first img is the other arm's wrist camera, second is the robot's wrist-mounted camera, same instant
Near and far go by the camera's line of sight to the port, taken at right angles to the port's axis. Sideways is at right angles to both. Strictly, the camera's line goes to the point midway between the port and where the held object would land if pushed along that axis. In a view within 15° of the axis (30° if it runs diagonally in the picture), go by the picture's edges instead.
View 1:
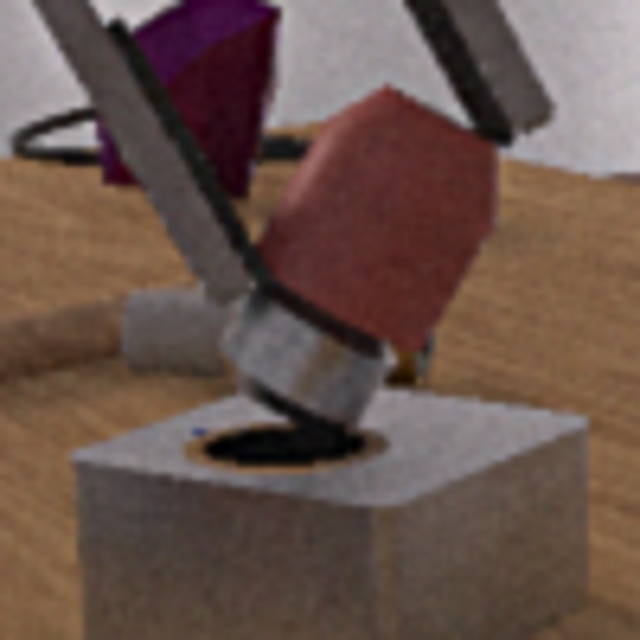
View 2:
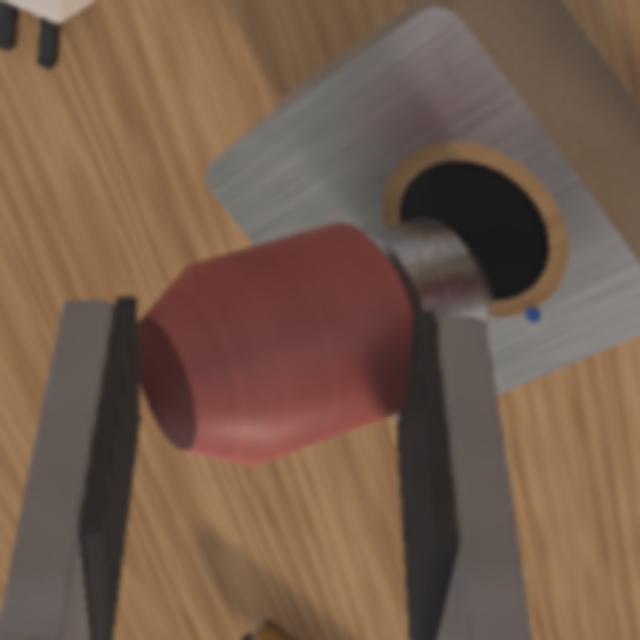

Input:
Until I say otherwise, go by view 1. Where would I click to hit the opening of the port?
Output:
[285, 446]

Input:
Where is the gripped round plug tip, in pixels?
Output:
[277, 404]

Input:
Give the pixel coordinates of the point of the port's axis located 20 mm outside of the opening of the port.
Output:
[279, 276]

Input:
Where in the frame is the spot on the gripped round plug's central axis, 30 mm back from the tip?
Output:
[405, 183]

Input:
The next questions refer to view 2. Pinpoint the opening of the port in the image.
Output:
[473, 232]

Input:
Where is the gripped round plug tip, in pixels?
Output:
[457, 288]

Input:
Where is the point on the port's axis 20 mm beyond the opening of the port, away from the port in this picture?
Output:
[405, 322]

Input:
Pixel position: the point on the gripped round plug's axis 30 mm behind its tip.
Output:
[237, 359]

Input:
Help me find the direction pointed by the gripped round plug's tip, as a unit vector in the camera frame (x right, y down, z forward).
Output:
[0.87, -0.31, 0.38]

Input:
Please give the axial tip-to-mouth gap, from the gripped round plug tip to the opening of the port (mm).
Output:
3.6 mm

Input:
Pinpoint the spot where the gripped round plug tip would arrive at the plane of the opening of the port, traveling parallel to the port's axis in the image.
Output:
[468, 273]

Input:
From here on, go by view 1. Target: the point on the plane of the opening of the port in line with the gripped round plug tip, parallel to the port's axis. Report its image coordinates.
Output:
[278, 434]

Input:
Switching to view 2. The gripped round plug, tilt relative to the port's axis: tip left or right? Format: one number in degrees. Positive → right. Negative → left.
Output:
29.5

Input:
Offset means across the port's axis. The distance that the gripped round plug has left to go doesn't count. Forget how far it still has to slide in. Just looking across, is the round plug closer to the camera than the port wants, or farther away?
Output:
farther away

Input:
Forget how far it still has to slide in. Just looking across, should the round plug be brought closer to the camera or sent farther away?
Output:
closer

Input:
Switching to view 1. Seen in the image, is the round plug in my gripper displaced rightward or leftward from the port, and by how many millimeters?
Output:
Leftward, 0.8 mm

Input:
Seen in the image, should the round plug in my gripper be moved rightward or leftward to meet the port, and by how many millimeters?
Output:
Rightward, 0.8 mm
